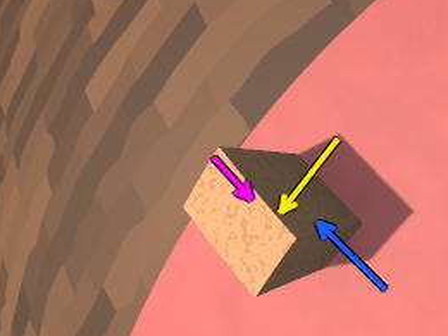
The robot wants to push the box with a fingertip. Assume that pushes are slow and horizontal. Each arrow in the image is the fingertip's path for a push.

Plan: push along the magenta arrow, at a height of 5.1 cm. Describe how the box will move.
It slides along with almost no turn.
